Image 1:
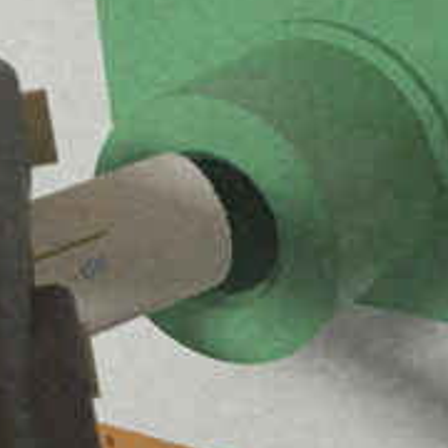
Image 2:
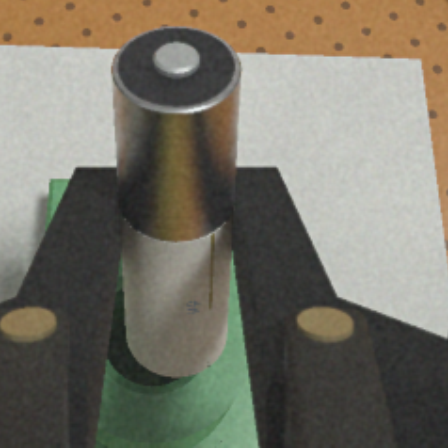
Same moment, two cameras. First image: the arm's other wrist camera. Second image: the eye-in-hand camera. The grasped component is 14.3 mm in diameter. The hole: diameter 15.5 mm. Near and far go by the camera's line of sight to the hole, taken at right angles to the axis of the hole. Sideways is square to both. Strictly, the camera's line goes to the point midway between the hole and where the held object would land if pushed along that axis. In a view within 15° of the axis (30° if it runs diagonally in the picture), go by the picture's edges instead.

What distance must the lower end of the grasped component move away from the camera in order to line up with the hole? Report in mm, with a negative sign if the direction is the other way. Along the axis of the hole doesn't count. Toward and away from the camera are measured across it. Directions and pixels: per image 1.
3

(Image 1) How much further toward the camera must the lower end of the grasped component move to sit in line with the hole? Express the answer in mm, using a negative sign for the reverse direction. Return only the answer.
-3

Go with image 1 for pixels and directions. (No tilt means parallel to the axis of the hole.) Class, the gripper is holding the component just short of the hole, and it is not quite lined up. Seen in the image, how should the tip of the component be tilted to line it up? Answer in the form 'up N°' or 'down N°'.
up 10°

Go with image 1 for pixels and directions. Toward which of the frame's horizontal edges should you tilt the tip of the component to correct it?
Toward the top edge

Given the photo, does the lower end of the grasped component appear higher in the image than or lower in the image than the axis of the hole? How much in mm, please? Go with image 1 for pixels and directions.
Higher, 2 mm

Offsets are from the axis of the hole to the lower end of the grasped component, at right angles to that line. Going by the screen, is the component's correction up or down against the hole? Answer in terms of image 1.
The correction is down on the screen.

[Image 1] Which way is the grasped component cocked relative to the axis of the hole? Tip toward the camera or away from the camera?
Toward

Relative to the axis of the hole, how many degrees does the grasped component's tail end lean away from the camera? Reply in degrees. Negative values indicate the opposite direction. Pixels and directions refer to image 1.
20
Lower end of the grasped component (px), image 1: (190, 218)
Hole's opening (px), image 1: (207, 230)
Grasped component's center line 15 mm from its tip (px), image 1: (67, 265)
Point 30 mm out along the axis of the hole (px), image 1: (35, 347)
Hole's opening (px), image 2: (153, 328)
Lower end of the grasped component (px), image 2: (176, 331)
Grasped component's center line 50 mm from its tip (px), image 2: (176, 64)
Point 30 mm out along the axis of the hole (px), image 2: (156, 276)
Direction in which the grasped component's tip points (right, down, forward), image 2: [0.00, 0.80, 0.59]
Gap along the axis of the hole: 5 mm
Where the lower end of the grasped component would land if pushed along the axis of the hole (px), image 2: (175, 338)
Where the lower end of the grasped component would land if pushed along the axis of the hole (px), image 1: (214, 202)
